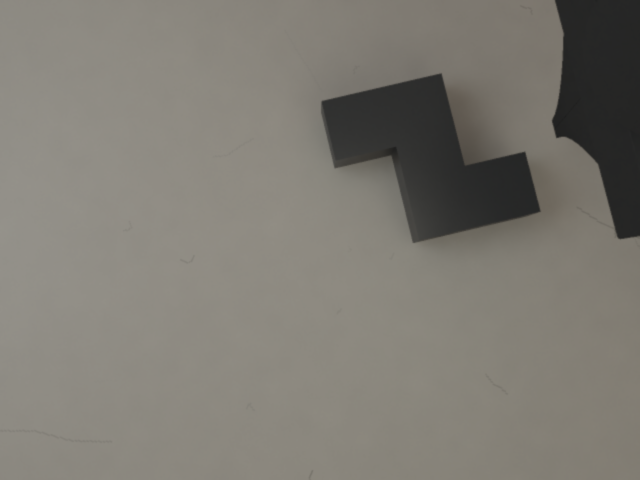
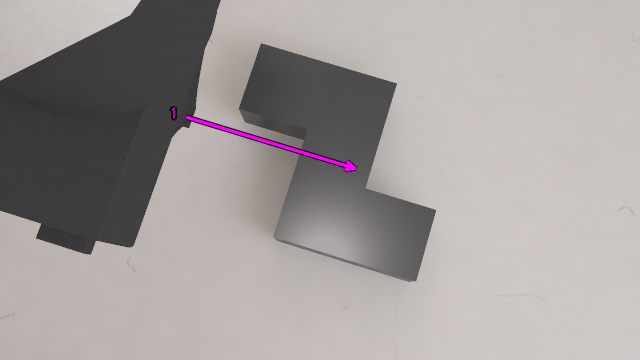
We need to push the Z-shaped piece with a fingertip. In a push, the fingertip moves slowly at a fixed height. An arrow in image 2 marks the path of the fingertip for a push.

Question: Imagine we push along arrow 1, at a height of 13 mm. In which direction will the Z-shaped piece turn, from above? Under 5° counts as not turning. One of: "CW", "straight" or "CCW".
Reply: straight

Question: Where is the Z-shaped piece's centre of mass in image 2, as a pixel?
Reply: (335, 163)
